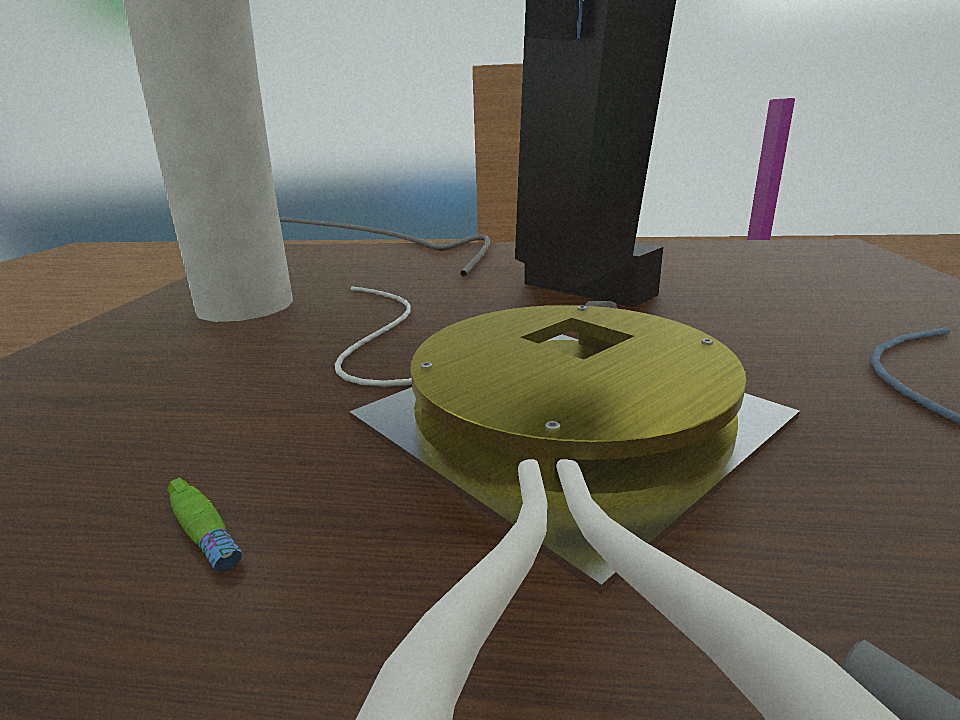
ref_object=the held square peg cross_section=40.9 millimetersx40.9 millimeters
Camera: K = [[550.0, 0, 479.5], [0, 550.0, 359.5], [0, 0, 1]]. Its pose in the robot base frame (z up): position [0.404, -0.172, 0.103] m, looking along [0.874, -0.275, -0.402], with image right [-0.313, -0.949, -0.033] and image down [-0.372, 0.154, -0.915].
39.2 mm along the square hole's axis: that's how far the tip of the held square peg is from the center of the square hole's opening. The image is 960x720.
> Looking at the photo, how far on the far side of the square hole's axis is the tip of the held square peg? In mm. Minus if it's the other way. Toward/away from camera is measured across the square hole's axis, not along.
2.8
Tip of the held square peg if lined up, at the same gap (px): x=580, y=262
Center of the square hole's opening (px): x=577, y=336
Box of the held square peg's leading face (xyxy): [514, 239, 631, 287]
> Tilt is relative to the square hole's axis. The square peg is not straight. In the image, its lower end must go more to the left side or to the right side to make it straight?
right
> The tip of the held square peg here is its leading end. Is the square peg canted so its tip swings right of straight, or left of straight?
Left
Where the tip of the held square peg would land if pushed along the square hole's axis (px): x=570, y=334
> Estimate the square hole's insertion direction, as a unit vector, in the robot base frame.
[0.00, 0.00, -1.00]
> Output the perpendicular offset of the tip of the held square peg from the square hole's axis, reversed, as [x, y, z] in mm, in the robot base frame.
[-4.2, -1.9, 0.0]
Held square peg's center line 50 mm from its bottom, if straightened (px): x=576, y=154
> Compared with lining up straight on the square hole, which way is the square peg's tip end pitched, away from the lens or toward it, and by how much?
Away from the lens, 10°
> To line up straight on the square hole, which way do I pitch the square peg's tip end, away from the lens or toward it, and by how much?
Toward the lens, 10°
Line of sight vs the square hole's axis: 69 deg
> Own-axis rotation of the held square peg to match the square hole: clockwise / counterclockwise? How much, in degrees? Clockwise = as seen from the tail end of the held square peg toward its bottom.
Counterclockwise, 2 deg
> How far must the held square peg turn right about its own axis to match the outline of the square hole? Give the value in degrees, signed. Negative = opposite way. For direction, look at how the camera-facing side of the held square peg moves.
2
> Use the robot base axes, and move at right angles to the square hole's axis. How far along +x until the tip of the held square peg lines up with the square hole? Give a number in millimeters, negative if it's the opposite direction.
-4.2
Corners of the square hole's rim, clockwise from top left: x=519, y=337, x=571, y=317, x=635, y=336, x=583, y=359
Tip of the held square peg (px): x=572, y=261
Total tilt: 10 deg
